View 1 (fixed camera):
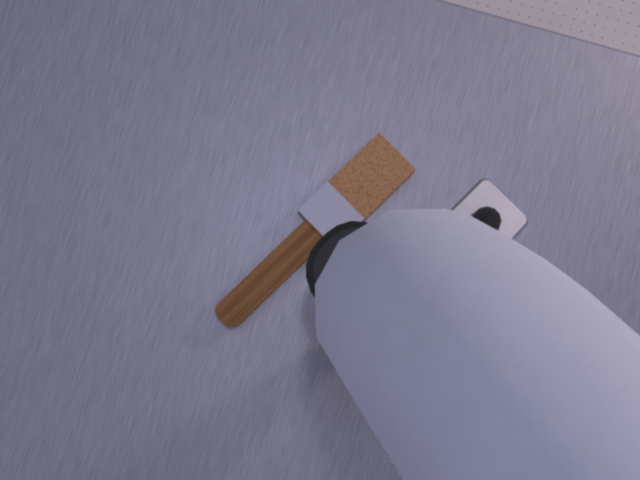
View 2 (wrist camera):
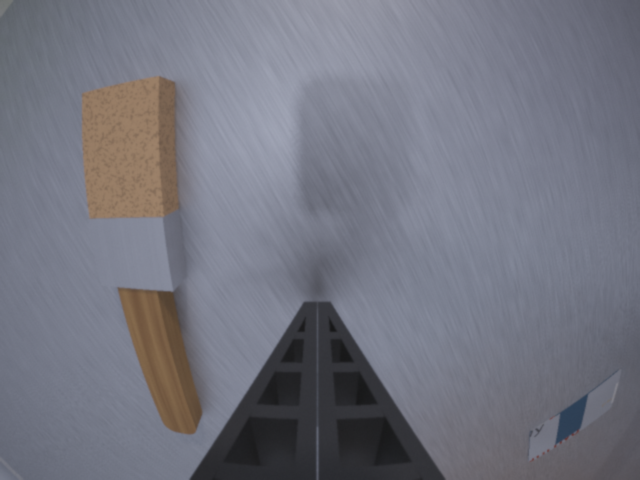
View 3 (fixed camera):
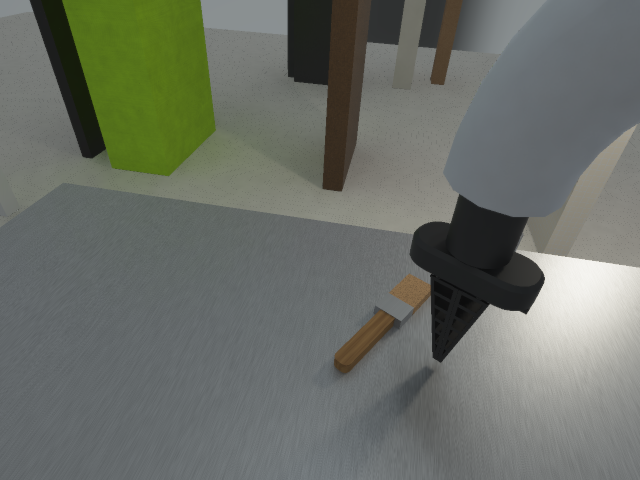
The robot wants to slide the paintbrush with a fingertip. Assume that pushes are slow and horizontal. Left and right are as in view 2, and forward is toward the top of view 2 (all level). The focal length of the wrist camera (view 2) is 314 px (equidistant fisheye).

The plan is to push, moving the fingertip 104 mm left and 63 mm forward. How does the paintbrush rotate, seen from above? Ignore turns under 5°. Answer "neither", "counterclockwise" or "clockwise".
counterclockwise

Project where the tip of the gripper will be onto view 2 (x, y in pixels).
(50, 151)
